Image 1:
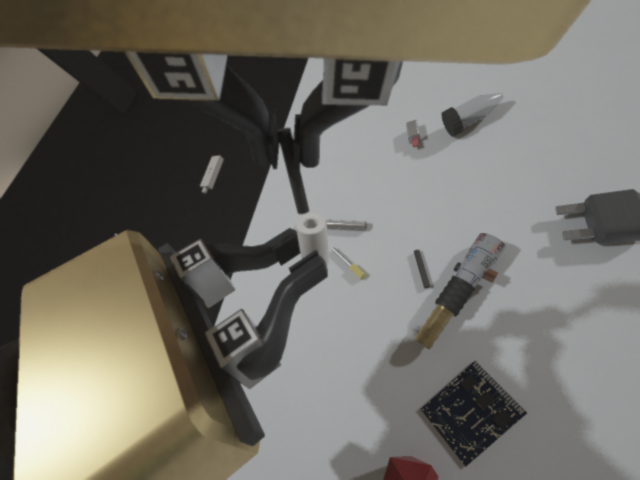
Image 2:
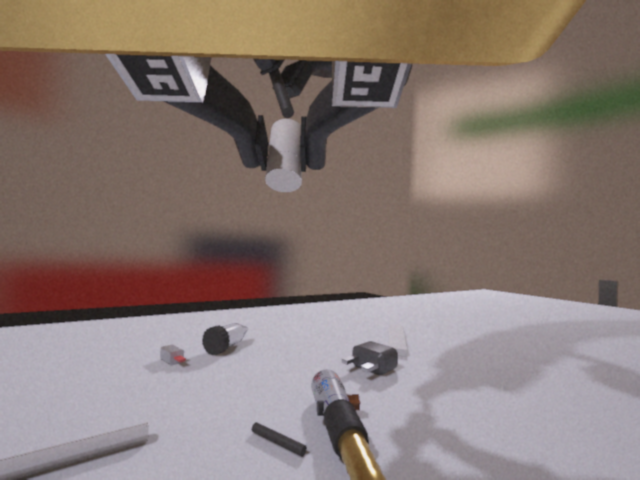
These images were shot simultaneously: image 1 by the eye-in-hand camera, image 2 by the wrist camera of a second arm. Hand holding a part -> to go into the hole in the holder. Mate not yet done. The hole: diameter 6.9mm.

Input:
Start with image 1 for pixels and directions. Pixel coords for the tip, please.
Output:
(303, 211)
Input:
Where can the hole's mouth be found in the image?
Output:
(311, 222)
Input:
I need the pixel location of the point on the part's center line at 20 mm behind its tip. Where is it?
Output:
(293, 168)
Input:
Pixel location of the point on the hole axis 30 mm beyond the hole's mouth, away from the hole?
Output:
(304, 168)
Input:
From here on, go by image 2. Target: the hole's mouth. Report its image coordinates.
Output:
(287, 131)
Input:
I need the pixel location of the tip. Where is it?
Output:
(288, 112)
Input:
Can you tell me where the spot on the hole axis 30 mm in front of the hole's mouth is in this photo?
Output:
(291, 88)
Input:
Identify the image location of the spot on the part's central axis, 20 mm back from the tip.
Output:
(279, 86)
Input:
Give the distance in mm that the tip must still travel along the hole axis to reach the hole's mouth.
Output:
8.5 mm
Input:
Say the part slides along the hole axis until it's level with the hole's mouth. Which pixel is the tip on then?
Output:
(286, 126)
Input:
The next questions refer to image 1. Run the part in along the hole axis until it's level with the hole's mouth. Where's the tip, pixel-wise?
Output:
(305, 225)
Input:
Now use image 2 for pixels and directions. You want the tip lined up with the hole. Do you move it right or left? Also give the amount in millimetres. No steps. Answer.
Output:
Right, 0.6 mm
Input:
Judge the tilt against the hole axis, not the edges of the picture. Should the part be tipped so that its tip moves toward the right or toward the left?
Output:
Its tip should move toward the left.
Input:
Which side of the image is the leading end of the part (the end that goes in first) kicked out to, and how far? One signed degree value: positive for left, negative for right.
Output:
-16°
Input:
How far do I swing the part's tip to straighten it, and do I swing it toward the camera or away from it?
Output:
5°, away from the camera
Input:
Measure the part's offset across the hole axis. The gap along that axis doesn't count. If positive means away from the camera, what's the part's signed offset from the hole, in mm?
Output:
-3.0 mm
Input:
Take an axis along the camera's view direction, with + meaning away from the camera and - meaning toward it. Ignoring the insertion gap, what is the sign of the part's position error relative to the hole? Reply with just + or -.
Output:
-
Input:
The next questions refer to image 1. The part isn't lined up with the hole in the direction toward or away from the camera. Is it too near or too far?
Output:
Too near
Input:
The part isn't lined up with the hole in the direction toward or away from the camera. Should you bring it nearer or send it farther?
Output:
Farther
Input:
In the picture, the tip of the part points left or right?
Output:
right
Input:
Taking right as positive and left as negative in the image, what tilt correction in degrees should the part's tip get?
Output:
-5°
